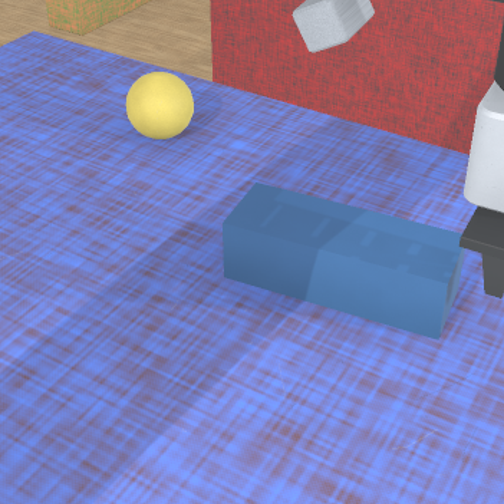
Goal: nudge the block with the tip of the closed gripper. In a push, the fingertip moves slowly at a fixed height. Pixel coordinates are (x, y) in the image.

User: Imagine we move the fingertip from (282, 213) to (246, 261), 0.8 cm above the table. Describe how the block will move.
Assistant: It slides, and turns counterclockwise by about 35° (seen from above).

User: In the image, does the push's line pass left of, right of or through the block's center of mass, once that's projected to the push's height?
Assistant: Left of it

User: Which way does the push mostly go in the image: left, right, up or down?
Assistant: down
